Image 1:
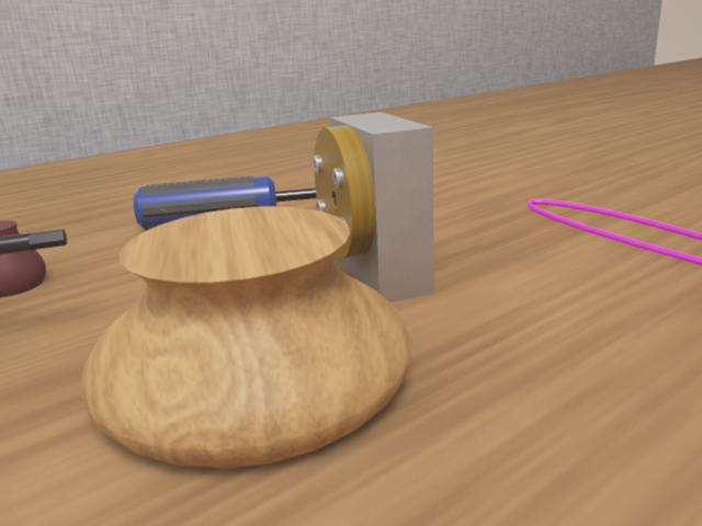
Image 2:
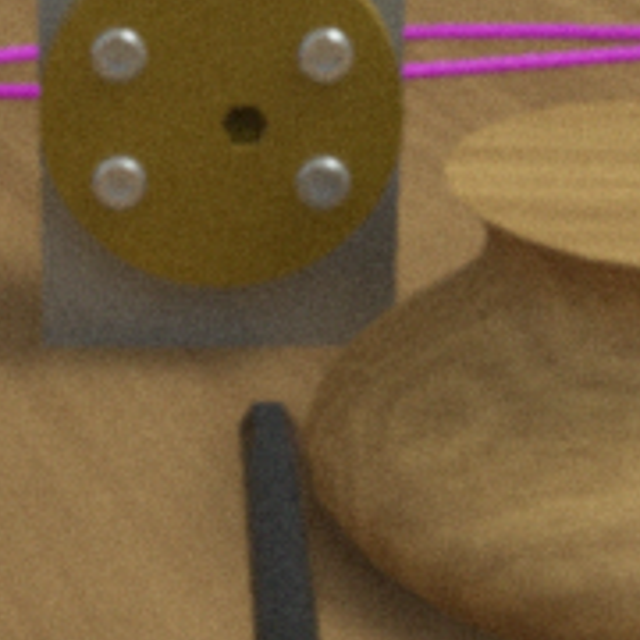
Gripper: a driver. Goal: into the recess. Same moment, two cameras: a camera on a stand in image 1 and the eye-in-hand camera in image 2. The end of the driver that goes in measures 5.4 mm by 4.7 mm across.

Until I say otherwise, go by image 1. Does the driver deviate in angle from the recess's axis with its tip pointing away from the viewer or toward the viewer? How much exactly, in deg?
Away, 0.5 degrees
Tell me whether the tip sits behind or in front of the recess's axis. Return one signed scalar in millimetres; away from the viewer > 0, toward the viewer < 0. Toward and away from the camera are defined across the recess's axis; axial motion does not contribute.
0
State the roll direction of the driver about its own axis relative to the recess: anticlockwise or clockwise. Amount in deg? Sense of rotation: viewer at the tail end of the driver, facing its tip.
0.0 degrees
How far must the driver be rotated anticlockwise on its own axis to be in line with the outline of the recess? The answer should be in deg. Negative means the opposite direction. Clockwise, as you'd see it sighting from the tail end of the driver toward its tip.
0.0
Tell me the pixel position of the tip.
(65, 237)
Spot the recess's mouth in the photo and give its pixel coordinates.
(334, 199)
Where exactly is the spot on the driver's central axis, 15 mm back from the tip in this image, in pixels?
(12, 244)
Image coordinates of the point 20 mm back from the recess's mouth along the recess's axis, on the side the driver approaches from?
(278, 207)
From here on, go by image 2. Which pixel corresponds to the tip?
(267, 422)
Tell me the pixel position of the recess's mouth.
(244, 127)
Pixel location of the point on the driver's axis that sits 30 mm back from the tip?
(280, 573)
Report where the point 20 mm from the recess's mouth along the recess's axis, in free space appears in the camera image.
(248, 180)
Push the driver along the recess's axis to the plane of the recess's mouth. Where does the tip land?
(244, 126)
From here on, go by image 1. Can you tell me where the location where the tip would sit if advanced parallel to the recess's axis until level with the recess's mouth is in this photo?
(334, 199)
